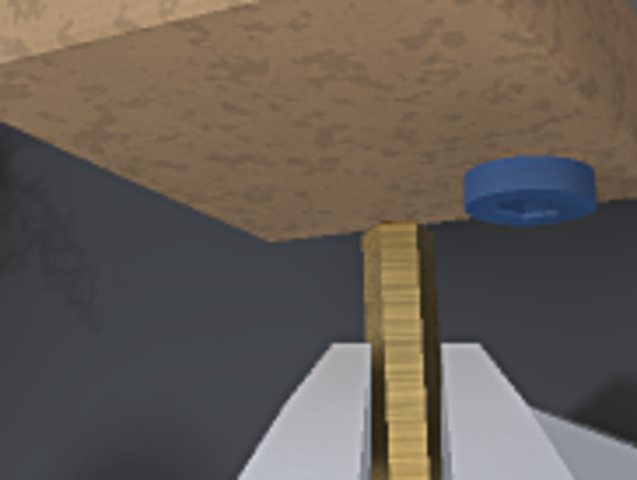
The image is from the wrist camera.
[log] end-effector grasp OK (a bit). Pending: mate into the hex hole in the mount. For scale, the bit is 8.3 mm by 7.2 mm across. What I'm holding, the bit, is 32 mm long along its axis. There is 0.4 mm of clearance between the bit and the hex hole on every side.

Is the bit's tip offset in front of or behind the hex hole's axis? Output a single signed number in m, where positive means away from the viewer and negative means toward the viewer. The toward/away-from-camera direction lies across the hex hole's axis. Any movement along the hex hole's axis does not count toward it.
-0.0163

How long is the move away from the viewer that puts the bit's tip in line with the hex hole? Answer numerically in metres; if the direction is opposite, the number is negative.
0.0163

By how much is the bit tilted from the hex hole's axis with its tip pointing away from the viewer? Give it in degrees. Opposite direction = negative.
5

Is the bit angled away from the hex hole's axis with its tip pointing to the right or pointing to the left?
Left

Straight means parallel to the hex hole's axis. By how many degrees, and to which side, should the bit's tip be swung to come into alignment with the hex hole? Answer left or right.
3 degrees, right

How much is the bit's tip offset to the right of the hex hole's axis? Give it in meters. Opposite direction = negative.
-0.0166

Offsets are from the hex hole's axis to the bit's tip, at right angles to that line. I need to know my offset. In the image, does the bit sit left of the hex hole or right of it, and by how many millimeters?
Left of it, 16.6 mm
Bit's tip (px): (397,229)
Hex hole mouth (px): (530,208)
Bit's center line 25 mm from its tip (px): (407,440)
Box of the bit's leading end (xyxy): [369, 220, 426, 238]
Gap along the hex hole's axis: 0.0069 m
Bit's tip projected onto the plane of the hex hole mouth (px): (397,173)
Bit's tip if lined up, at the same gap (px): (532,259)
